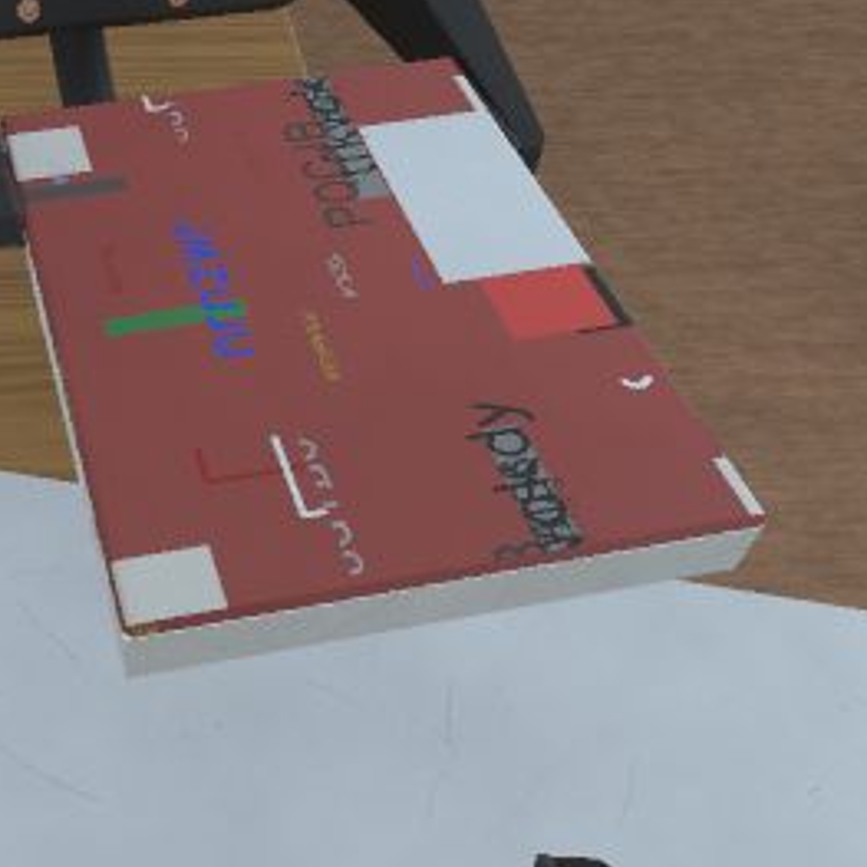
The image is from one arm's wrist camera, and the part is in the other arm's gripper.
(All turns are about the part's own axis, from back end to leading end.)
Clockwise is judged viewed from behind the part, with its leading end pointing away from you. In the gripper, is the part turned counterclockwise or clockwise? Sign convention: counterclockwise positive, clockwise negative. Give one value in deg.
-2

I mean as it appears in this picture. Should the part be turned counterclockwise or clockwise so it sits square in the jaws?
clockwise

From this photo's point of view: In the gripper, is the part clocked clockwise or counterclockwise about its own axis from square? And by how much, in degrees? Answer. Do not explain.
2° counterclockwise

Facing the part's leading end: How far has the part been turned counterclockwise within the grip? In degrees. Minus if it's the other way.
2
